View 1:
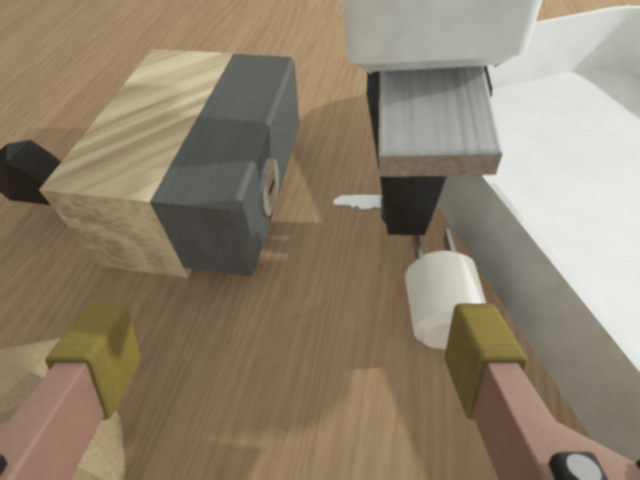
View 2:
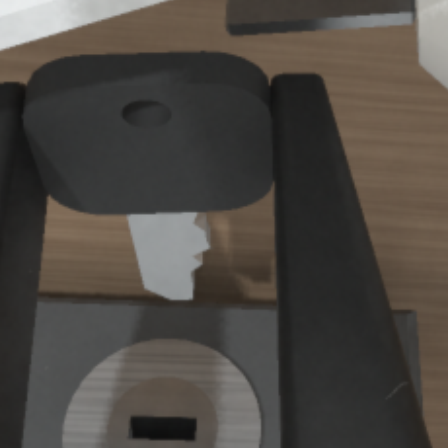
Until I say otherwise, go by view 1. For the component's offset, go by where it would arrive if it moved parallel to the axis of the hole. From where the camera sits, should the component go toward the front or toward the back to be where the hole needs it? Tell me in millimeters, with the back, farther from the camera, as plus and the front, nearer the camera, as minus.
-0.9 mm
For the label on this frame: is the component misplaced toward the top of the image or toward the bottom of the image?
Bottom
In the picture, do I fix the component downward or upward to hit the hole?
Fix it upward in the picture.
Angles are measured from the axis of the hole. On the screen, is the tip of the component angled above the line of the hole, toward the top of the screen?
No
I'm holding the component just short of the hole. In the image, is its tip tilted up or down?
Down
